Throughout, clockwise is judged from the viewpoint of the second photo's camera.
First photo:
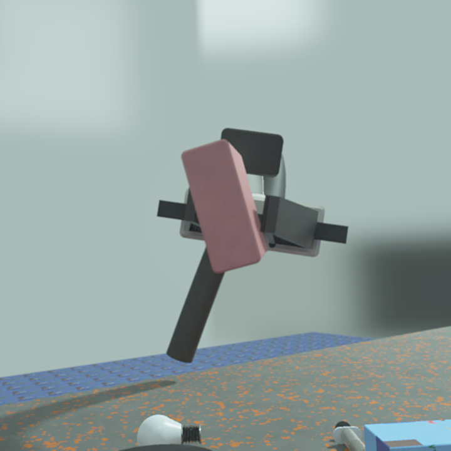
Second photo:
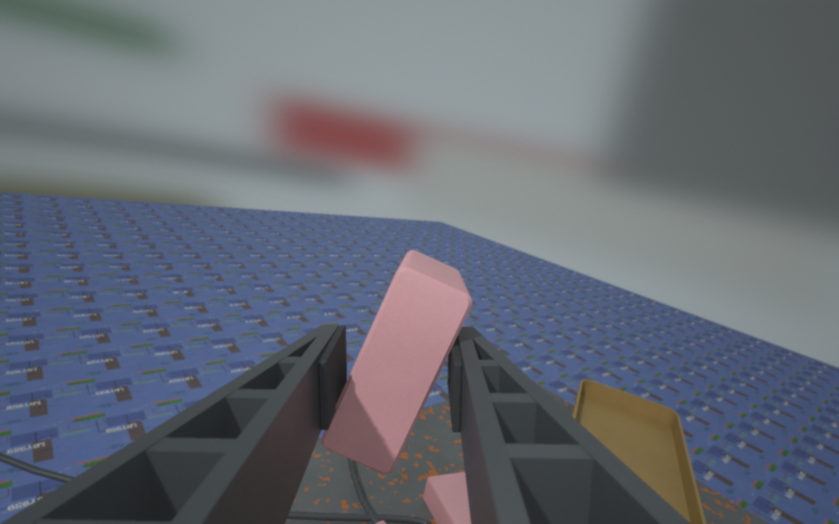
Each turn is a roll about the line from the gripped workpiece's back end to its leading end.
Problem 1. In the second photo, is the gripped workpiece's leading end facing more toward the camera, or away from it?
Away
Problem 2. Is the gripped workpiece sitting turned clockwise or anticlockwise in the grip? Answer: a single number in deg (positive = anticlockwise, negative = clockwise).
-24
